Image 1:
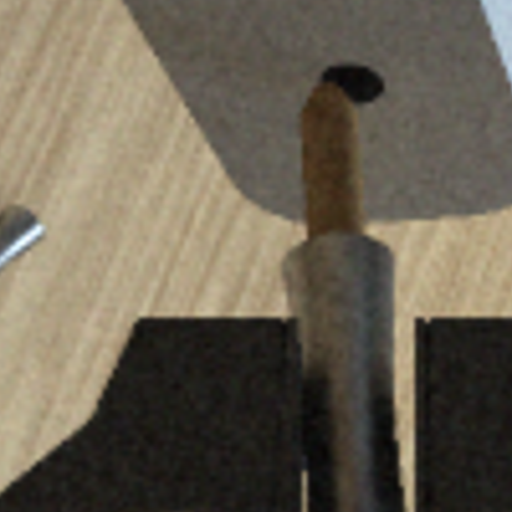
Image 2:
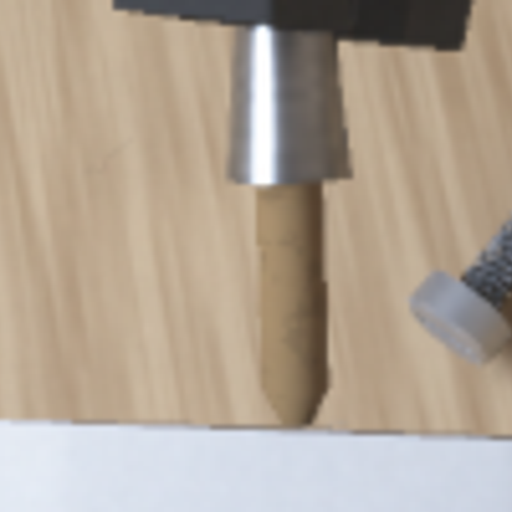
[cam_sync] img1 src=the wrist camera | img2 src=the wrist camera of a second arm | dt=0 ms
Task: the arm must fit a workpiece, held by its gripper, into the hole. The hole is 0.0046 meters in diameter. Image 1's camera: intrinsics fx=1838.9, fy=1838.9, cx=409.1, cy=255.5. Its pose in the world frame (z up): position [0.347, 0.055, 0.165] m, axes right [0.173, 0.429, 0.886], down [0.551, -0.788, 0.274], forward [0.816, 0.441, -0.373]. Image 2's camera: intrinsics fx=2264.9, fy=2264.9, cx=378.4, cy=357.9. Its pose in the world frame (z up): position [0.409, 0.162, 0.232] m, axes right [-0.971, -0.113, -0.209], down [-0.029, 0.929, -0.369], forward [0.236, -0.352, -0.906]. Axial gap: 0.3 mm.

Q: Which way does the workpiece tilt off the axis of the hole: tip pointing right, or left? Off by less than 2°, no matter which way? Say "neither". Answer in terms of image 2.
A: Right
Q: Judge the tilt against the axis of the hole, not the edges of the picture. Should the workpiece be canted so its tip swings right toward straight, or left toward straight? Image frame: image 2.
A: Left
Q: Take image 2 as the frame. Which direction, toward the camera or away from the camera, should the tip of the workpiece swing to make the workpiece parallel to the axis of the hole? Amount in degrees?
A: Toward, 9°
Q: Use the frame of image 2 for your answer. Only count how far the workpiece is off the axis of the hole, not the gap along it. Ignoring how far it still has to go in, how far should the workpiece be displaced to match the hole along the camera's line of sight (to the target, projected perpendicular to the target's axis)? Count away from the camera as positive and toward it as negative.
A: -2 mm
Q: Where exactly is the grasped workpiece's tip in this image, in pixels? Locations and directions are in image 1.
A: x=326, y=91
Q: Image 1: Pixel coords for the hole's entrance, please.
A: x=352, y=84
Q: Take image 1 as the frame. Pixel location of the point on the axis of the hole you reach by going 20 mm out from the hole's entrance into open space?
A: x=315, y=328
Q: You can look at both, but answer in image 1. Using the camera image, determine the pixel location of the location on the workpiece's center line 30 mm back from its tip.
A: x=352, y=473
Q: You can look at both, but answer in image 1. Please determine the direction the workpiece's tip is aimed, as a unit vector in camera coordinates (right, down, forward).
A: [-0.08, -0.83, 0.55]
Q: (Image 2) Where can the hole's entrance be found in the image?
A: x=293, y=429
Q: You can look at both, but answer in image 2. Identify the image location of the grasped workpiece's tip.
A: x=297, y=424
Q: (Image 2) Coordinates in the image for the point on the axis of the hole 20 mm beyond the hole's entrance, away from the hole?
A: x=306, y=92
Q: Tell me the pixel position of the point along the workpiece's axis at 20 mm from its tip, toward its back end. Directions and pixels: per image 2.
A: x=286, y=88
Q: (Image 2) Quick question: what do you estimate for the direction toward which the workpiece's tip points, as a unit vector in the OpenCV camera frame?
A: [0.03, 0.99, 0.15]
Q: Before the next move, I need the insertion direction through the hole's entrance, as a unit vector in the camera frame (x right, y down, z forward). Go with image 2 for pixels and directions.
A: [-0.04, 1.00, -0.02]
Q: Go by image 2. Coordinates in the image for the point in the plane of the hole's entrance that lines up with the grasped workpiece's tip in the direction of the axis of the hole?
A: x=296, y=429
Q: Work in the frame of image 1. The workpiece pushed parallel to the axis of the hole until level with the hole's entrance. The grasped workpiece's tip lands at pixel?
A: x=327, y=87
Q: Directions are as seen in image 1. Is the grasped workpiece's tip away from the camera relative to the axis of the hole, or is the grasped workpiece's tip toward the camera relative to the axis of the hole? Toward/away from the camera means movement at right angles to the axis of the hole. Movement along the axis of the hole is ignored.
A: Away
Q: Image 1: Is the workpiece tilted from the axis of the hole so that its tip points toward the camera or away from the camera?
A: Away
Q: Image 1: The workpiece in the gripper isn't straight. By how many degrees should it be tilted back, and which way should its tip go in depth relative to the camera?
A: 2°, tip toward the camera
